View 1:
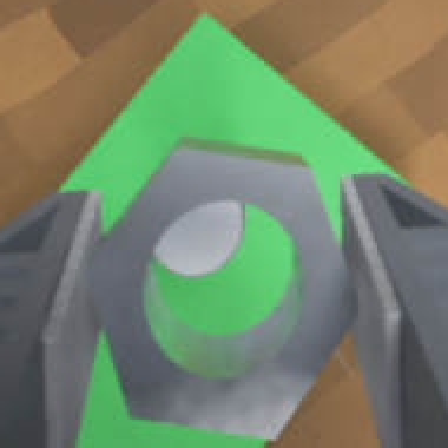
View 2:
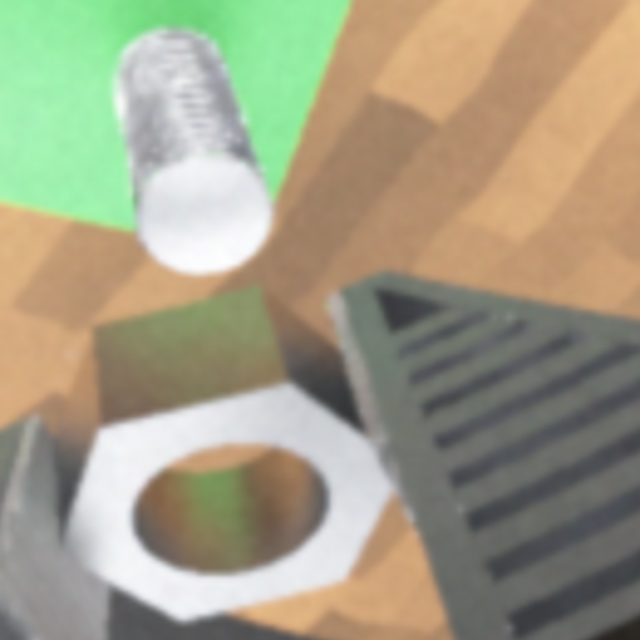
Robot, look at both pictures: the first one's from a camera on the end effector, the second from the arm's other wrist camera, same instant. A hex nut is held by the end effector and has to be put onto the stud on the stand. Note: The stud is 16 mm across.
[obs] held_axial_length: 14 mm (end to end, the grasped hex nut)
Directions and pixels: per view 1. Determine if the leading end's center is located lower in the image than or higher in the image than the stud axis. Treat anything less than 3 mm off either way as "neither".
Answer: neither
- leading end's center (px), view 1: (223, 256)
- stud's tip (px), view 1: (194, 222)
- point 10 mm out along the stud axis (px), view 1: (192, 236)
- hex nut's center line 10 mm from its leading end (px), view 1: (223, 278)
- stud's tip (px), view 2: (204, 218)
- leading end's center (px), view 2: (208, 408)
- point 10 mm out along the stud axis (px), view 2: (217, 269)
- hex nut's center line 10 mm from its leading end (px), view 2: (224, 483)
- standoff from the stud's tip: 28.5 mm
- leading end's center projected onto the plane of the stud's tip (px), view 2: (174, 240)
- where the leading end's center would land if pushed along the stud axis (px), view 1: (222, 212)
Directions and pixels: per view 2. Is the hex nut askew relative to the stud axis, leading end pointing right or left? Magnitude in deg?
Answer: 0°
